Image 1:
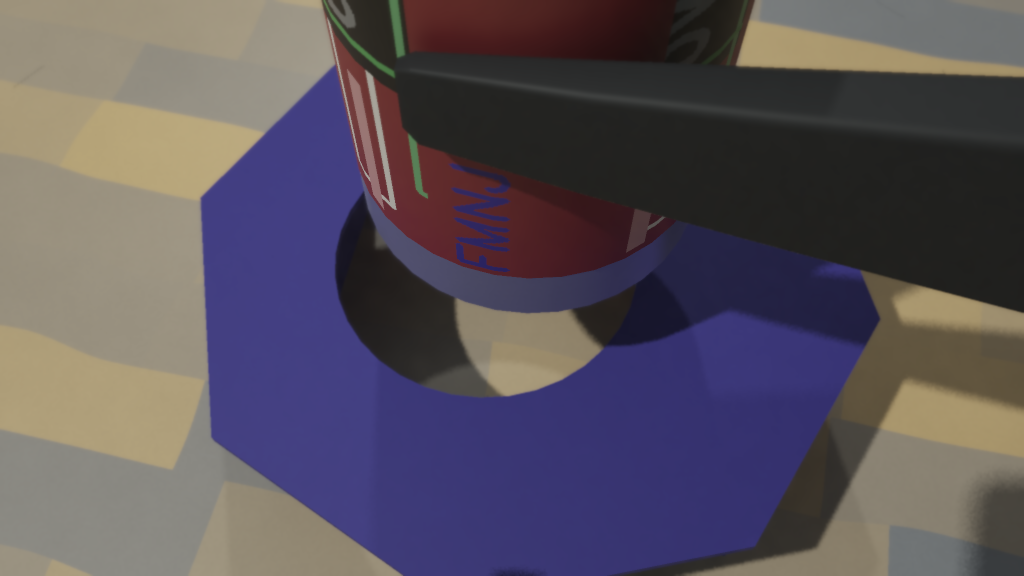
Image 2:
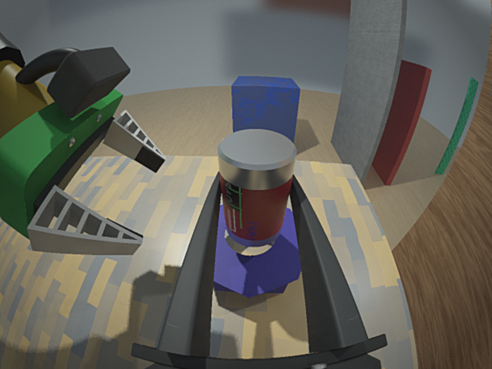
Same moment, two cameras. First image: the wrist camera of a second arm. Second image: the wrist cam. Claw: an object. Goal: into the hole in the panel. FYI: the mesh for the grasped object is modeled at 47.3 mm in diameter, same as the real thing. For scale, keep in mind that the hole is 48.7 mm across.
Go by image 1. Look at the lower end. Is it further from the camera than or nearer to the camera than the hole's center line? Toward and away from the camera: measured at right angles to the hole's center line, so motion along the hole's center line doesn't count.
Further
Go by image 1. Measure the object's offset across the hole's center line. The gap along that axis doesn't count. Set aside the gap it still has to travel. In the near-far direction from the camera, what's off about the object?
It's too far from the camera.
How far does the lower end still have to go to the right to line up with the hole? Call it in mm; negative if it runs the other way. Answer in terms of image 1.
-6.6
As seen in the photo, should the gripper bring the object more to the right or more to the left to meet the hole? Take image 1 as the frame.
It should bring it more to the left.
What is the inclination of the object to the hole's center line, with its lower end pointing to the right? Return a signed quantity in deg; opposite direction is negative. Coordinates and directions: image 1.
0.0
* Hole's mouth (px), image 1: (486,257)
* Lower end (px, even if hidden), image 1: (530,173)
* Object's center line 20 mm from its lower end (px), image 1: (533,80)
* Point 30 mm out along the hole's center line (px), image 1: (482,142)
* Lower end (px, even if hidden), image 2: (253,224)
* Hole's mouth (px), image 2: (250,232)
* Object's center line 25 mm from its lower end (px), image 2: (254,203)
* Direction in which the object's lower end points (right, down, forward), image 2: [0.00, 0.76, 0.65]
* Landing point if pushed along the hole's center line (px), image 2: (253,238)
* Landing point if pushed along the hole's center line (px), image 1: (527,249)
